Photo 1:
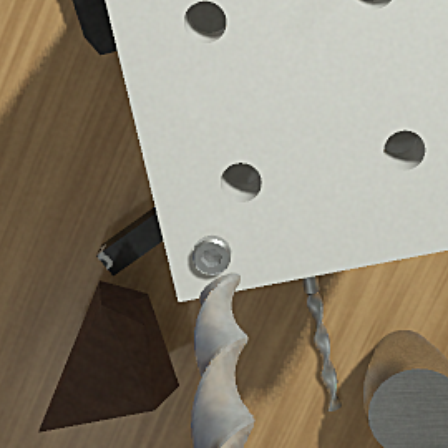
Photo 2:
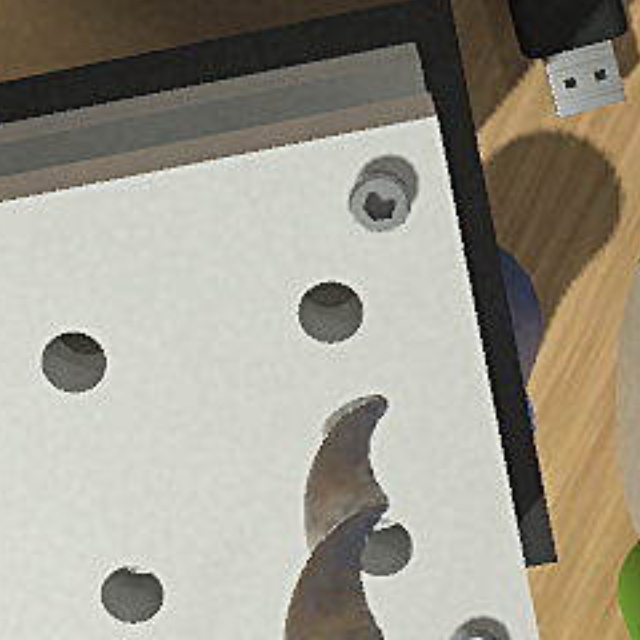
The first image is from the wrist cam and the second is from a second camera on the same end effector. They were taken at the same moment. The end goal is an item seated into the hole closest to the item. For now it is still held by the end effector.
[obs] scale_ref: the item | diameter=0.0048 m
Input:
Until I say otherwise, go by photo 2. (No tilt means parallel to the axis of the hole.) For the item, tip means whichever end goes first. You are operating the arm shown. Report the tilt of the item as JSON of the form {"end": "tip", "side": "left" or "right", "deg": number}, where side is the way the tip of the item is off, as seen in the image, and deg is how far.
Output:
{"end": "tip", "side": "right", "deg": 4}
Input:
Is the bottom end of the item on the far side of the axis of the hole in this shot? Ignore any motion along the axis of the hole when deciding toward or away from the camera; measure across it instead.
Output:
No
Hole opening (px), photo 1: (241, 182)
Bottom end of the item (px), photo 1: (220, 288)
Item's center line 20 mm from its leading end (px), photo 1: (222, 409)
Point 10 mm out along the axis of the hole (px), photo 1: (237, 213)
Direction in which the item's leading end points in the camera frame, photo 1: [-0.08, -0.19, 0.98]
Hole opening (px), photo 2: (330, 312)
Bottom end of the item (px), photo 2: (354, 417)
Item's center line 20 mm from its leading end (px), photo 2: (336, 618)
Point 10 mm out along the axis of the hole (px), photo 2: (332, 371)
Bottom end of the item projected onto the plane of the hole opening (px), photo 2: (346, 277)
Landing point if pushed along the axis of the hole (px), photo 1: (231, 205)
